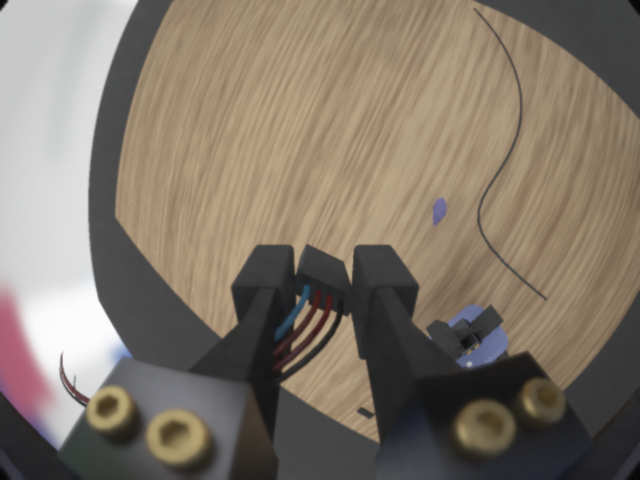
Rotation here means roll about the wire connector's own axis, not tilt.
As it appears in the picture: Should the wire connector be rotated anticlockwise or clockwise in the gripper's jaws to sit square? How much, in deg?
Anticlockwise, 26°
